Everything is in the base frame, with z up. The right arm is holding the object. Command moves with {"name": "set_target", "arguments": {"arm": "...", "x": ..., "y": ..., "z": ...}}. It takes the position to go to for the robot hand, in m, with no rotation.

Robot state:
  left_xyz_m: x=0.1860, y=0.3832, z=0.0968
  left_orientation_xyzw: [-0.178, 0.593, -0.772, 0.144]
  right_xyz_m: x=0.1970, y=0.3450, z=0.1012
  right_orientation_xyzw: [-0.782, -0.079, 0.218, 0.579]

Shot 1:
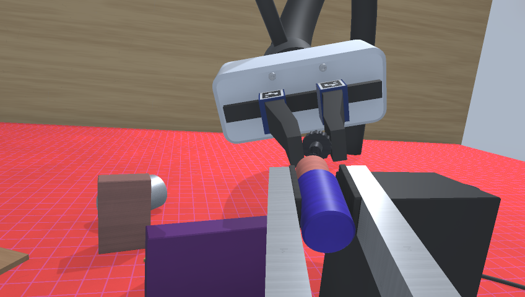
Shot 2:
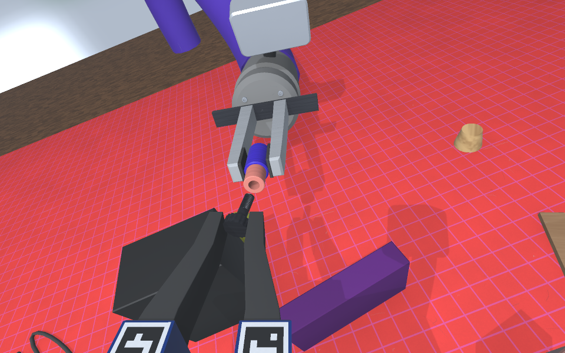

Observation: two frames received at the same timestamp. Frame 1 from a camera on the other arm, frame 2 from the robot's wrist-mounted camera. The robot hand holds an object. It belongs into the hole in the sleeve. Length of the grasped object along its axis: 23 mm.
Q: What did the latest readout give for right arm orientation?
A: [-0.782, -0.079, 0.218, 0.579]
